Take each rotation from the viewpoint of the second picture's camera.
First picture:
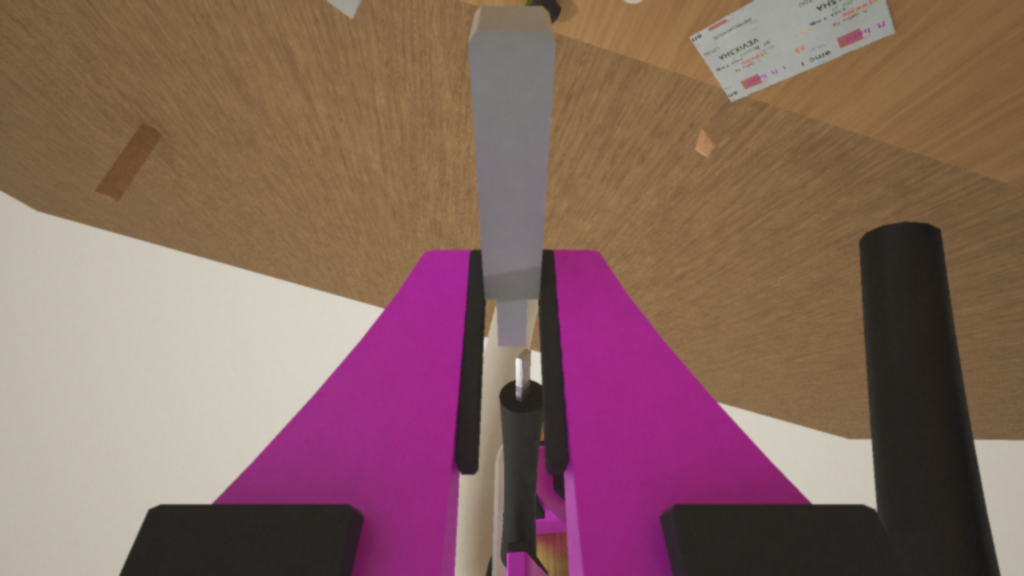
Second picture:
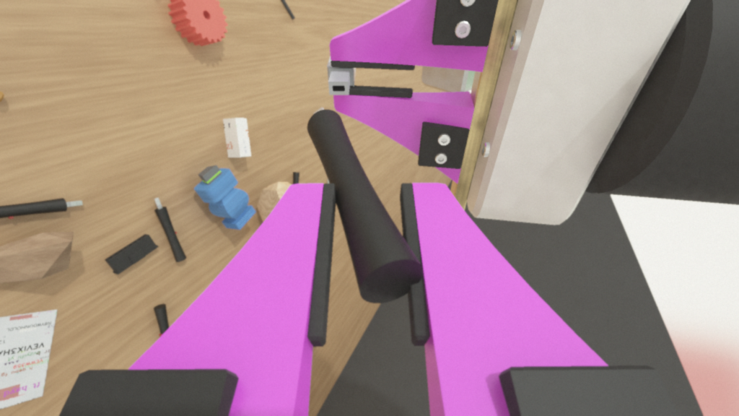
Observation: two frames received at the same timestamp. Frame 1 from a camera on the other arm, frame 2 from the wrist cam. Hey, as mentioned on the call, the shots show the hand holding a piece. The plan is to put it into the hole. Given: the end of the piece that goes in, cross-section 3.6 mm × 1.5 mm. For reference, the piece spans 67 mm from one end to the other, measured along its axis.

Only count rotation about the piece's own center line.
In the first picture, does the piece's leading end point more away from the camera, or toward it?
Toward

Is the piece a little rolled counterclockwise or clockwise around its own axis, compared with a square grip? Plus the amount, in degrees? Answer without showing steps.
Counterclockwise, 30 degrees

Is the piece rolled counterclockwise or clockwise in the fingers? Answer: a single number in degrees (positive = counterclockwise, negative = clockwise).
30
